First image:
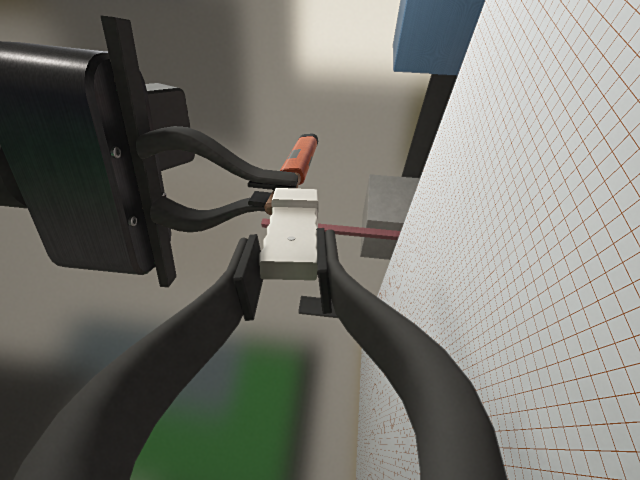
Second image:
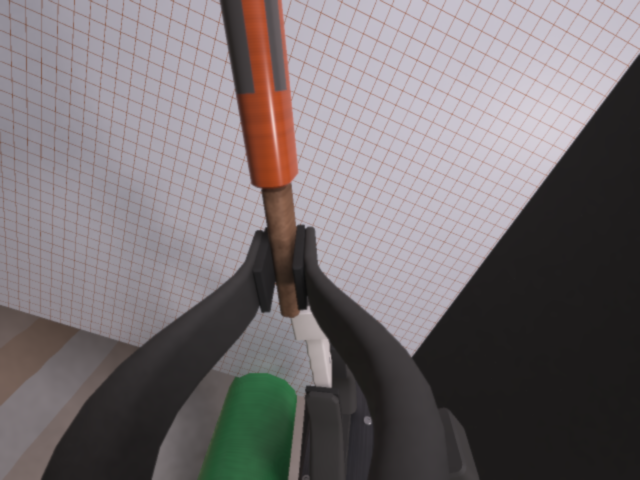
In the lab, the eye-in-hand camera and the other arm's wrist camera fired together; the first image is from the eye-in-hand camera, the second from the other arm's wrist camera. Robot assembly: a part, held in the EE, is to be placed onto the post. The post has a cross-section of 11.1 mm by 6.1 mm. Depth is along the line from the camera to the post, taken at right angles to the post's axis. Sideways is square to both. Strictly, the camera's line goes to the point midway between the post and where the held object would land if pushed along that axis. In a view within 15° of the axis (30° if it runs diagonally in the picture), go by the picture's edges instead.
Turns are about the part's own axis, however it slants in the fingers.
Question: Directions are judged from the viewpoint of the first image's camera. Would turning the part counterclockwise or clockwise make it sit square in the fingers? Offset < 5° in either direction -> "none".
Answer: Counterclockwise
